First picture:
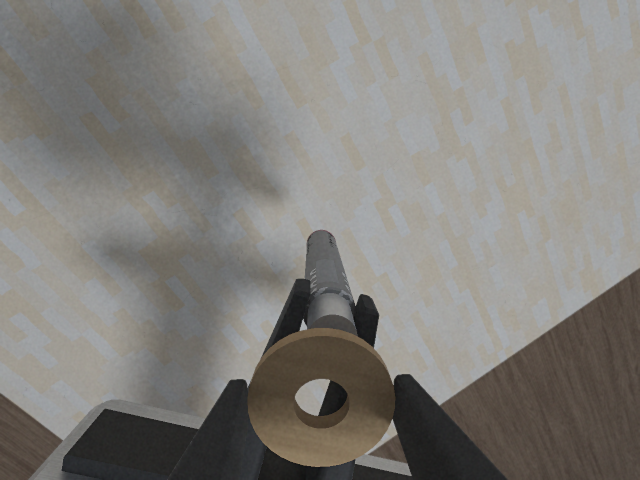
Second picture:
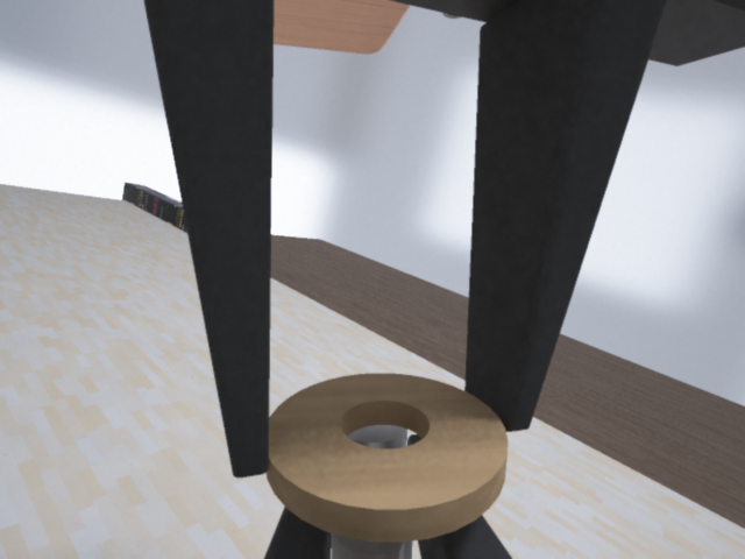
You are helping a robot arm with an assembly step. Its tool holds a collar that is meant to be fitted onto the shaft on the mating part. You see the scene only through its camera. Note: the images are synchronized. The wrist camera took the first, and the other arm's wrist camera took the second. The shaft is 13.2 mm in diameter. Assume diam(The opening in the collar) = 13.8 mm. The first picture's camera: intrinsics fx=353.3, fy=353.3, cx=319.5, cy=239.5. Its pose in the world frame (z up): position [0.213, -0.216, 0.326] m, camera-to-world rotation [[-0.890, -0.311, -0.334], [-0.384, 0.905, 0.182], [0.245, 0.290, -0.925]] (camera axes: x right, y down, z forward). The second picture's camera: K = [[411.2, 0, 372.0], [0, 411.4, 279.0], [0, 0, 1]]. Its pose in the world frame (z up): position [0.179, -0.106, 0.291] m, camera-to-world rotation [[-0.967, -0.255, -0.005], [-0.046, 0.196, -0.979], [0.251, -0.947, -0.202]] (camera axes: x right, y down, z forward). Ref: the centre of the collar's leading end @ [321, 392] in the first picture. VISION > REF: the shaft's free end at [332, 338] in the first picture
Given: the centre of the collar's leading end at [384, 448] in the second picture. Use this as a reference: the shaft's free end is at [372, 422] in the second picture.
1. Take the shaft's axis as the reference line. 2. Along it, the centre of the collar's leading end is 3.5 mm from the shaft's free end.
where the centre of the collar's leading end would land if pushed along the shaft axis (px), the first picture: [320, 384]
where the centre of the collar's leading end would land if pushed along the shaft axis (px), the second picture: [384, 468]
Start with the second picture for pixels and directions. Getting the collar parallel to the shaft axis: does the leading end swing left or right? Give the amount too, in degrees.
0 degrees
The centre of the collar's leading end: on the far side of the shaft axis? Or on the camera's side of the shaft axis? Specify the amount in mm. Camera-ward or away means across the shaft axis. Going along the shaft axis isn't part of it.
13.6 mm to the camera's side
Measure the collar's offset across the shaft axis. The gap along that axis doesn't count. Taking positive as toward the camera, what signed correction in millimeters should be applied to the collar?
-13.6 mm
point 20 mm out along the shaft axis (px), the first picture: [337, 384]
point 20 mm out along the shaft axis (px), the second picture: [373, 322]
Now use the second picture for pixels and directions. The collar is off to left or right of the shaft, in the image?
Right
